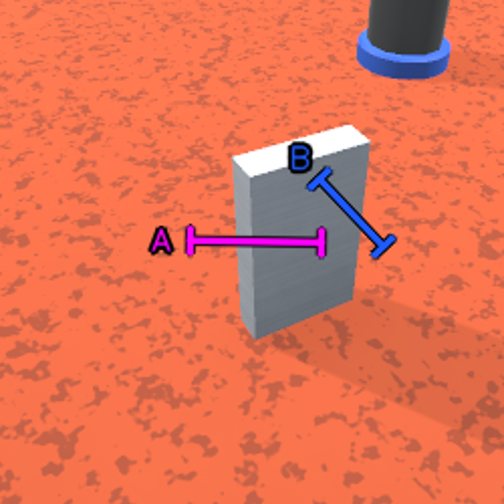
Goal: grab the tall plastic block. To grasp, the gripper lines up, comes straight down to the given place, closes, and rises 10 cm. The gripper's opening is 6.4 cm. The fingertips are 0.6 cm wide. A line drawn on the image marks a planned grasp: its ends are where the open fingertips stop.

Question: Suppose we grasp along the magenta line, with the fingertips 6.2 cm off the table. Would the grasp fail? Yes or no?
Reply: Yes
